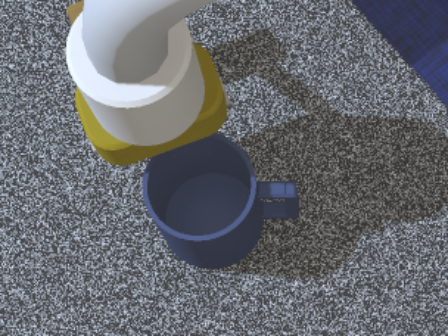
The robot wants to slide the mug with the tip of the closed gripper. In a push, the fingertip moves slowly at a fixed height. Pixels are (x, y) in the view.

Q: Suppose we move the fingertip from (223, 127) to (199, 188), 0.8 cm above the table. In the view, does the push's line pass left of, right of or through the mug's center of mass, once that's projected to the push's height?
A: Left of it

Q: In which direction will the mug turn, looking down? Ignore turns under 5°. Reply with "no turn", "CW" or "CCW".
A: CCW
